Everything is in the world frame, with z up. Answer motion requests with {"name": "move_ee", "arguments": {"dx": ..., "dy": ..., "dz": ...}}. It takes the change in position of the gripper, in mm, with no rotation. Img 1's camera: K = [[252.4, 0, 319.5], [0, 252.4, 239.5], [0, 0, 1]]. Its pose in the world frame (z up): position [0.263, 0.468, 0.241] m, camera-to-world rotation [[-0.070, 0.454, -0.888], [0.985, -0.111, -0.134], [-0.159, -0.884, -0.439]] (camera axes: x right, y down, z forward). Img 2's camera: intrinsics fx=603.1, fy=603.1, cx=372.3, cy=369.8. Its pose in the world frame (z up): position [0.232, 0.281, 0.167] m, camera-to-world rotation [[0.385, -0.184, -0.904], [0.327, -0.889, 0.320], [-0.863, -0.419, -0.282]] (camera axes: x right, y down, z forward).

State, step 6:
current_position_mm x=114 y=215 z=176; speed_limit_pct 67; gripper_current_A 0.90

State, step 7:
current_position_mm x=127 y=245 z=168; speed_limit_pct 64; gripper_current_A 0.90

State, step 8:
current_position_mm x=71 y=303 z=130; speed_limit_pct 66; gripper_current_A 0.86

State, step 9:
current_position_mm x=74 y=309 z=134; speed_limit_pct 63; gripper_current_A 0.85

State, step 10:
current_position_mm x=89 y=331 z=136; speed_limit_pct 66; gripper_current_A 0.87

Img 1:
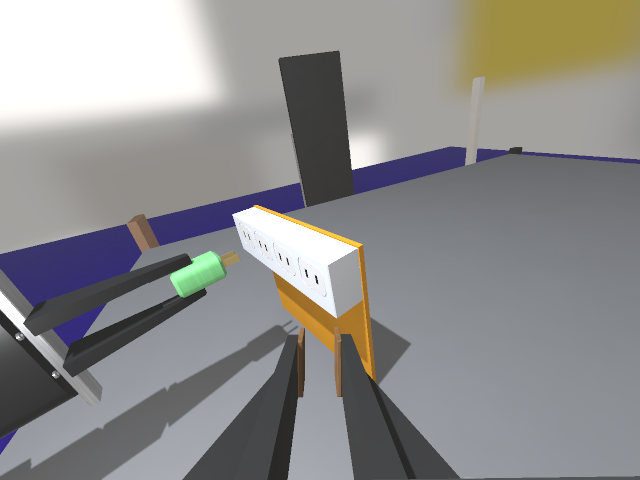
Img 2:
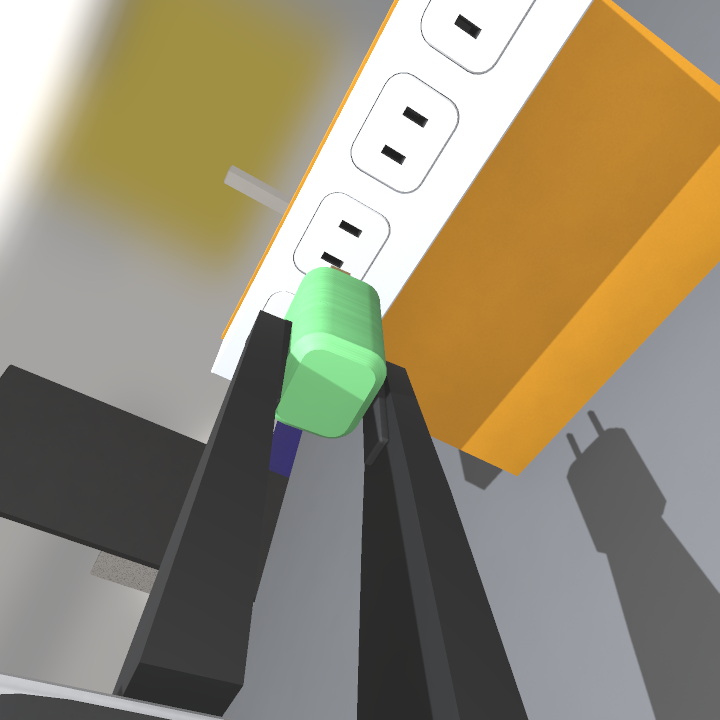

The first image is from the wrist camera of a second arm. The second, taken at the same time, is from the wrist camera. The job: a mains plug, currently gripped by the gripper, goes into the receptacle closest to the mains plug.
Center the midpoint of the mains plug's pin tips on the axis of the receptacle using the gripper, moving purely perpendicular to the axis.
{"name": "move_ee", "arguments": {"dx": 4, "dy": 3, "dz": 0}}
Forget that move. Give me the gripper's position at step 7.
x=127 y=245 z=168
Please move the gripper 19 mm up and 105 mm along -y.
{"name": "move_ee", "arguments": {"dx": 0, "dy": -105, "dz": 19}}
